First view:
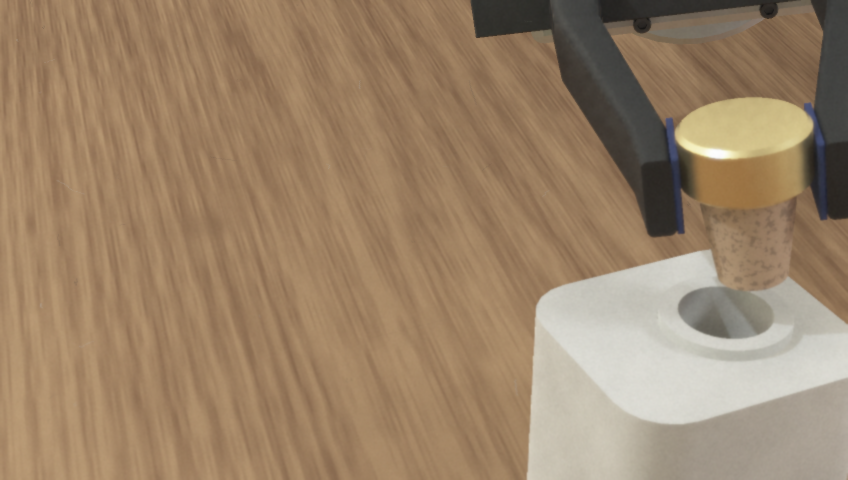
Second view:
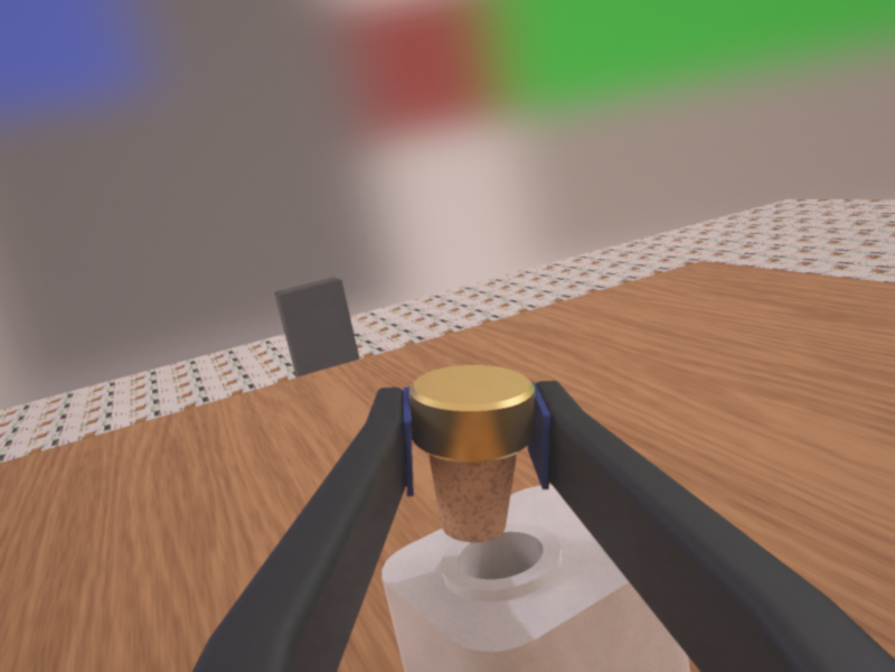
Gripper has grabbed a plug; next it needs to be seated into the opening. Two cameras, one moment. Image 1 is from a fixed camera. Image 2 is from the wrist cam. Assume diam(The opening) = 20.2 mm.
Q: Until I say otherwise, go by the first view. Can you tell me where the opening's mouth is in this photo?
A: (725, 312)
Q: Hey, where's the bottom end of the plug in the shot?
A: (752, 273)
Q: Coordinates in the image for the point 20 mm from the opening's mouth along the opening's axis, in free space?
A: (736, 230)
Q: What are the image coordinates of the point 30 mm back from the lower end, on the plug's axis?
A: (744, 143)
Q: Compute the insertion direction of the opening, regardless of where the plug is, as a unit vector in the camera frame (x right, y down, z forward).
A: [-0.01, 0.86, 0.51]
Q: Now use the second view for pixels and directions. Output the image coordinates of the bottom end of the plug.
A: (473, 525)
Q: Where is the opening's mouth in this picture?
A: (500, 554)
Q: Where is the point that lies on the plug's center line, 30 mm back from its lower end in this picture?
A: (472, 402)
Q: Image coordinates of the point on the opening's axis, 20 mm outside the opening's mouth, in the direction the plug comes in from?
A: (485, 476)
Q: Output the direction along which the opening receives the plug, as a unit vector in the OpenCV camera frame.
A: [0.18, 0.95, 0.26]
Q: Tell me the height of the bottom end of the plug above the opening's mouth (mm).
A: 9 mm
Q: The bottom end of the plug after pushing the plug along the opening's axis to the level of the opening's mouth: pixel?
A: (480, 560)
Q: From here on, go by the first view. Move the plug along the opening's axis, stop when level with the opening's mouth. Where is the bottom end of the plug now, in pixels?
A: (747, 310)
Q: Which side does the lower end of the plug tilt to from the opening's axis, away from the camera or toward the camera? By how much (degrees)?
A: Toward, 0.7°
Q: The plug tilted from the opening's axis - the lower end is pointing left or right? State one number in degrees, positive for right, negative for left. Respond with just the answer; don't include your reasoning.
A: 9.6
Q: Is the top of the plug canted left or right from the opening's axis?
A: Left
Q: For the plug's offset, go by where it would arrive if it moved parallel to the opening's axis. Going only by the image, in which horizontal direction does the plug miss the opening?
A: Rightward
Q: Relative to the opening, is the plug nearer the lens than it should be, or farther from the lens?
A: Farther
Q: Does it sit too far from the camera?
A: Yes.
